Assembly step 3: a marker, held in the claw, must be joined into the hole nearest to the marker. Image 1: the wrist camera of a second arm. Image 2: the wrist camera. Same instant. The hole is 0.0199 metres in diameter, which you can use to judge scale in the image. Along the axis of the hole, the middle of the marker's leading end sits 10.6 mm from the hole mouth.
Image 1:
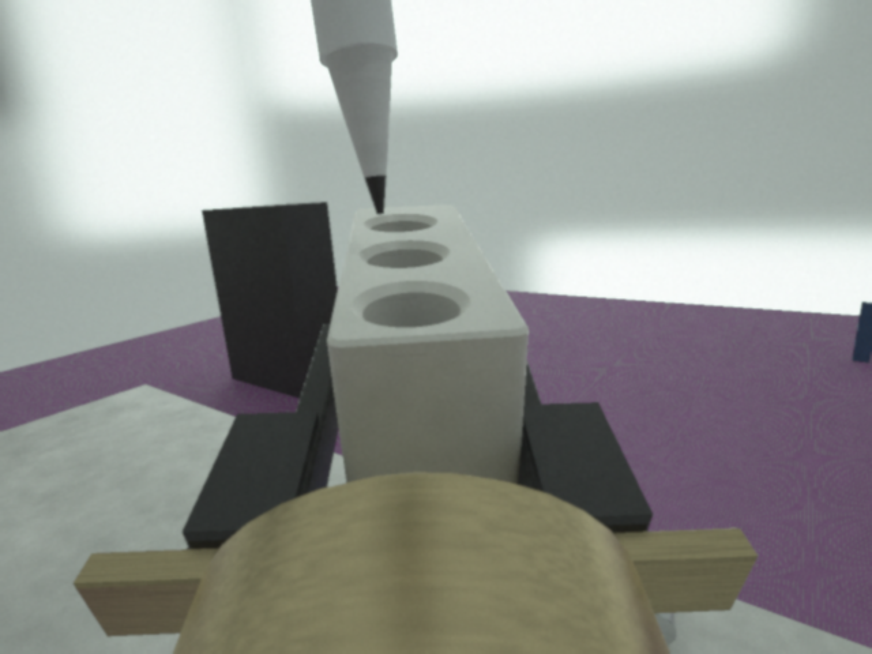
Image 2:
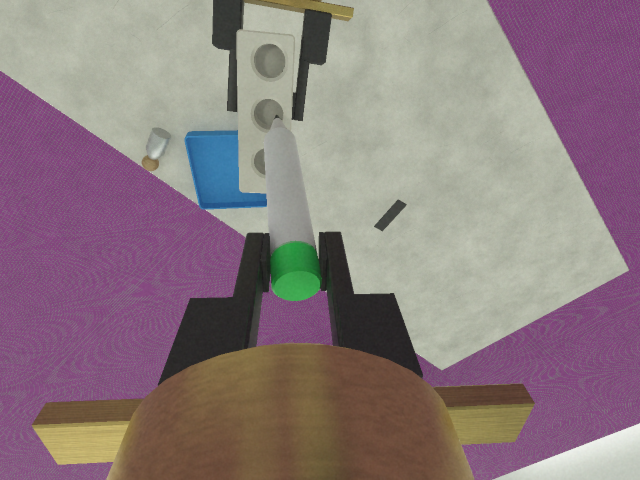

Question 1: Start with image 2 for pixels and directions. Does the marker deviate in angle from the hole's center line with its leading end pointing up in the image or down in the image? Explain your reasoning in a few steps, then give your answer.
Leading end at [276, 116]
50 mm back along its center line: [281, 155]
If it were straight, that would be at [275, 130]
The difference has a component of 25.6 px down in the image
At about 1.89 px/mm, that's 25.6 / 1.89 = 13.5 mm
Its back end leans asin(13.5 / 50) = 16° that way, so its leading end points up in the image
So: Up

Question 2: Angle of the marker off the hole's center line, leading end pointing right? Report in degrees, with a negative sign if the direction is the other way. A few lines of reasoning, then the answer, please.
Leading end at [276, 116]
50 mm back along its center line: [281, 155]
If it were straight, that would be at [275, 130]
The difference has a component of 4.6 px right
At about 1.88 px/mm, that's 4.6 / 1.88 = 2.4 mm
Its back end leans asin(2.4 / 50) = 3° that way, so its leading end points left
So: -3

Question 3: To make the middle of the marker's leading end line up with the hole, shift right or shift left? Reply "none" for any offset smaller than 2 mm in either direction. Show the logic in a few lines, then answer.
Leading end at [276, 116], hole at [268, 114]
Gap along the axis ≈ 10.6 mm
Pushed straight in, it lands at [277, 113]
Its miss has a component of 8.4 px right
Scale that way ≈ 1.5 px/mm
Offset = 8.4 / 1.5 = 5.6 mm
So: Left

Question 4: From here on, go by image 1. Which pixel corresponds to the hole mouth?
[404, 253]

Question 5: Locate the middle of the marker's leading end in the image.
[380, 214]

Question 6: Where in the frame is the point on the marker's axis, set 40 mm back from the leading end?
[356, 38]

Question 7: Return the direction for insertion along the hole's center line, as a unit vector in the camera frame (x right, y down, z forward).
[0.02, 0.90, 0.44]

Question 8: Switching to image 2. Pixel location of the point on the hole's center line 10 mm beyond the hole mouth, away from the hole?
[268, 117]

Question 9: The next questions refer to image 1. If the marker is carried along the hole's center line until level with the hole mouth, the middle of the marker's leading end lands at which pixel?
[383, 255]

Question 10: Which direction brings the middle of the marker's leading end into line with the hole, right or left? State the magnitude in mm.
Right, 5.5 mm

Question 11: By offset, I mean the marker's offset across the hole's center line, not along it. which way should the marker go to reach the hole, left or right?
right
